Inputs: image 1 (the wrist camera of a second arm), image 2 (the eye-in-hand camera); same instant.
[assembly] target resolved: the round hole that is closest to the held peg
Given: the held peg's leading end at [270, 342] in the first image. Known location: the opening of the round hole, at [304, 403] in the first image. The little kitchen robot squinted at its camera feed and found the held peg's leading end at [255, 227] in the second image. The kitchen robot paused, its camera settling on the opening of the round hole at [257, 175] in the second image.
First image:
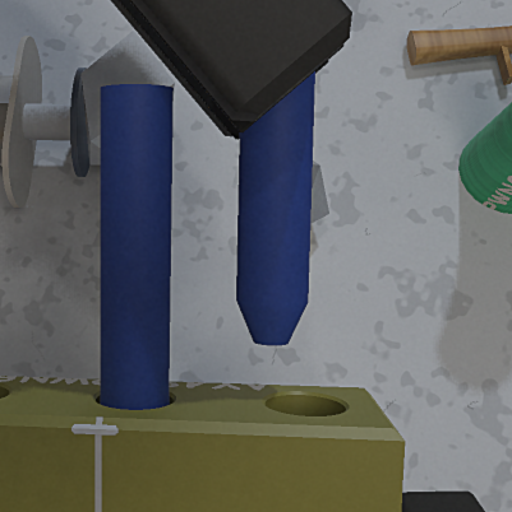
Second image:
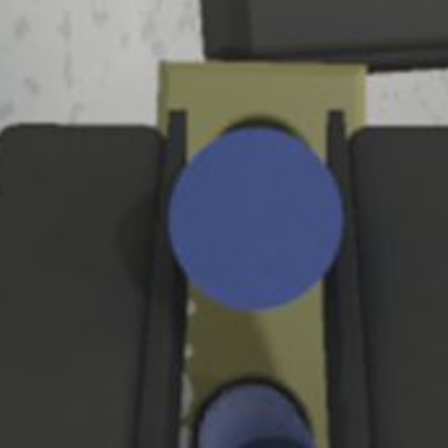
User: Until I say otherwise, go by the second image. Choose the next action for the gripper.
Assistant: Tilt the held peg's back end 2 deg right, pivoting on its tip. Shift the held peg 4.7 mm up in the image. Then slide it straight in.
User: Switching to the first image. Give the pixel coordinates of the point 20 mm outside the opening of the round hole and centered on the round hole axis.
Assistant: [310, 255]
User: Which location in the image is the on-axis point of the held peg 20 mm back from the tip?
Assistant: [274, 192]
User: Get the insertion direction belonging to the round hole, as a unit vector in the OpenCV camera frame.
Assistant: [-0.01, 0.99, 0.13]
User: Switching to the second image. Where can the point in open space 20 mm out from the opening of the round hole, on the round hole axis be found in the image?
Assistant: [266, 165]
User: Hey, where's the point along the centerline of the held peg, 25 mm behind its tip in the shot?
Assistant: [255, 224]
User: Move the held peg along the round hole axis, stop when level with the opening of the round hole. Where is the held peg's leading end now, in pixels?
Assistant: [252, 228]
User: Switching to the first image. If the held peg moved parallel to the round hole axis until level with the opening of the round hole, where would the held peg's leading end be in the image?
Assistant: [268, 401]
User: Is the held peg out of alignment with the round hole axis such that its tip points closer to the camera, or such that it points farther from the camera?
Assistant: closer
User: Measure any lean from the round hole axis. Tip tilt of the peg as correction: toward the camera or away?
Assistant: As correction, the tip should be tilted 2° away from the camera.
